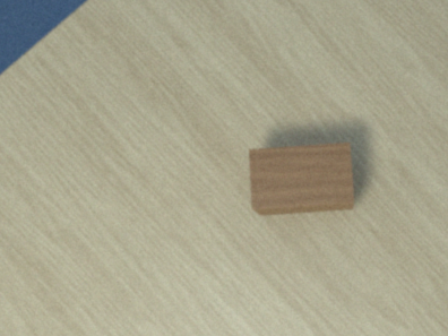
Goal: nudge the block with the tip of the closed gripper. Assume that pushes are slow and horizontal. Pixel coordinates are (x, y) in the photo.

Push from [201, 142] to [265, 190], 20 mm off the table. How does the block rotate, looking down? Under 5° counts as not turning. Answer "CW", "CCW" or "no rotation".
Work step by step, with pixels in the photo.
In the photo, it goes mostly right.
The center of mass is at [303, 180].
The push's line passes below the center of mass.
Pushing right, below the center of mass, turns it counterclockwise.
Answer: CCW
